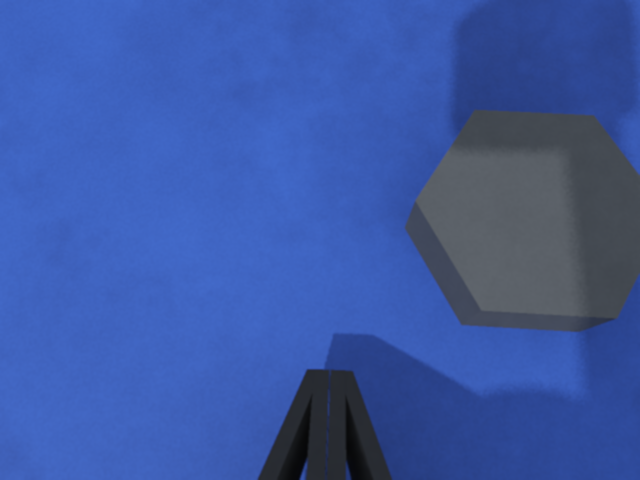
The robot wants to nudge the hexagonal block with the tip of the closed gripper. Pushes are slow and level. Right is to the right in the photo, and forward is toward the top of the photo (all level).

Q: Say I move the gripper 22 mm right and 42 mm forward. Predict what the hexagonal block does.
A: It slides, and turns clockwise by about 20° (seen from above).
